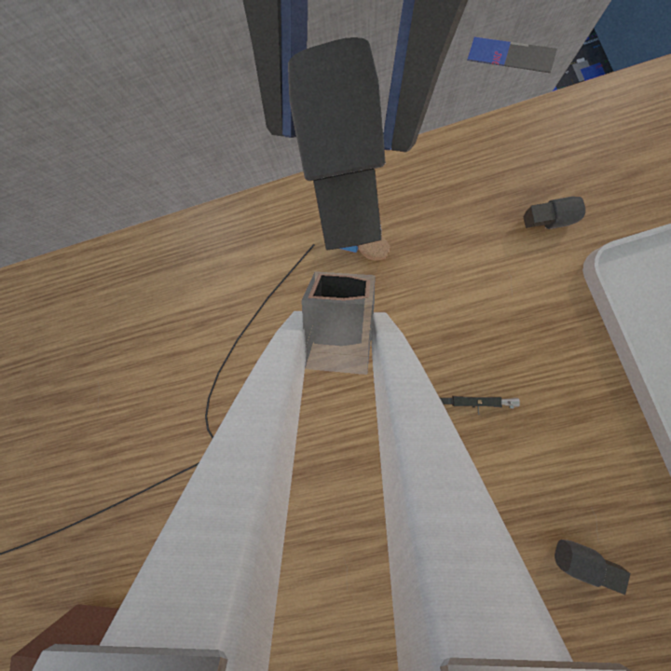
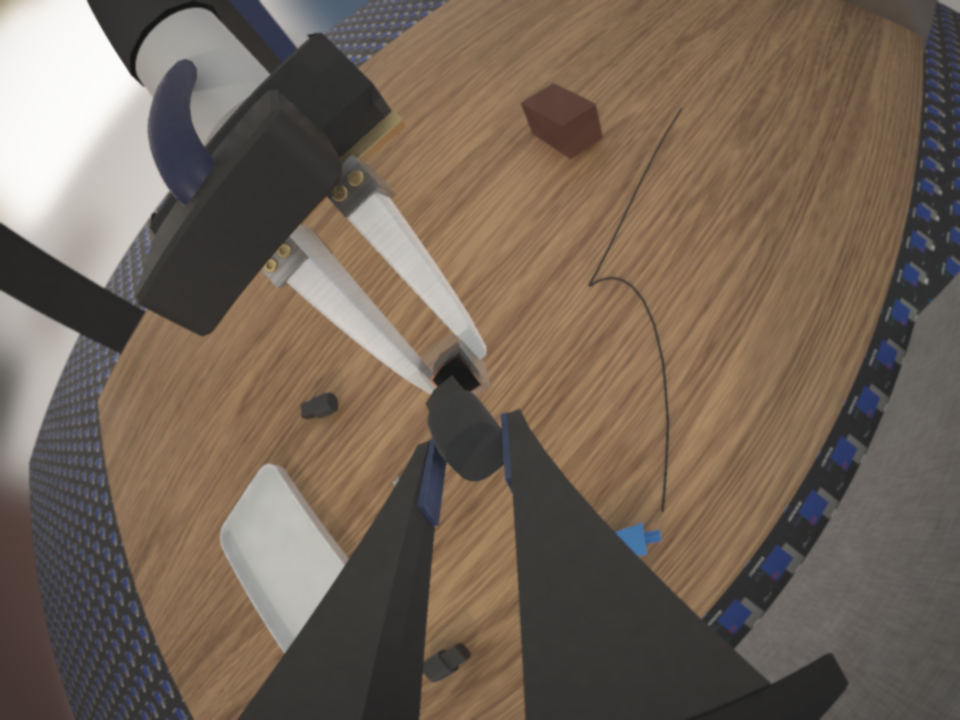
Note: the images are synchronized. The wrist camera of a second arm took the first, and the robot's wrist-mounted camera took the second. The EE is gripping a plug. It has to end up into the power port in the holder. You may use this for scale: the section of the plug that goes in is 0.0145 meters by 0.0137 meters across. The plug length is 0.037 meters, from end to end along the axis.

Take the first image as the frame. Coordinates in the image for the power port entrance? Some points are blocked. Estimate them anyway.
(341, 286)
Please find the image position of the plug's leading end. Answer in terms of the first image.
(355, 240)
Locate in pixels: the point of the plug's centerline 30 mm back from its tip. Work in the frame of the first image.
(336, 100)
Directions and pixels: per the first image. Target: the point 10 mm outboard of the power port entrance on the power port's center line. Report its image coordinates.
(342, 252)
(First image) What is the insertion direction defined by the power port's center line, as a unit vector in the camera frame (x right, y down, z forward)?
[-0.02, 0.83, 0.56]
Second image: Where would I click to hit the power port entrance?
(455, 380)
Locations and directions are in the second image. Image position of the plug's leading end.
(448, 401)
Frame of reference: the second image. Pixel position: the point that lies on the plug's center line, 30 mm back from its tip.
(471, 441)
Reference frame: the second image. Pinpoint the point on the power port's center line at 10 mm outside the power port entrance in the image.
(455, 391)
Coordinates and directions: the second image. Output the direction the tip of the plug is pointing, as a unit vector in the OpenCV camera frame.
[-0.30, -0.30, 0.91]
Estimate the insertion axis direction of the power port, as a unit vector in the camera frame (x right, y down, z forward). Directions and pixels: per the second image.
[-0.08, -0.35, 0.93]
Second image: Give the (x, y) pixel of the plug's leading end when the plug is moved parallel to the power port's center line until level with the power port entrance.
(448, 385)
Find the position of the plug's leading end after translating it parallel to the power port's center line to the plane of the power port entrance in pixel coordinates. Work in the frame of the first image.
(353, 287)
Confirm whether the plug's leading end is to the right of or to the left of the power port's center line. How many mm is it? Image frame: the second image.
Left, 2.6 mm
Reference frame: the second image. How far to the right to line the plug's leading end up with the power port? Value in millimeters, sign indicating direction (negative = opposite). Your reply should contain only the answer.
2.6
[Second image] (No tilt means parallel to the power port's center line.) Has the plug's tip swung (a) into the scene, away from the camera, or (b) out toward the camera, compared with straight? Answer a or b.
a
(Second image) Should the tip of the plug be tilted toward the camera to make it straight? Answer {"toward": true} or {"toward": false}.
{"toward": true}
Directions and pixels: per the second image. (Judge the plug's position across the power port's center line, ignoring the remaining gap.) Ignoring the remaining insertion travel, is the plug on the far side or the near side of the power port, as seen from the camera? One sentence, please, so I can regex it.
It is on the far side.
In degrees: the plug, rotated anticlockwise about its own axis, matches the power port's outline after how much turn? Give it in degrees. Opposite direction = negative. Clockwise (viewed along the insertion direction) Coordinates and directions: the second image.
0
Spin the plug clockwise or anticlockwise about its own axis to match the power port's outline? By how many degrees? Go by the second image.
0°
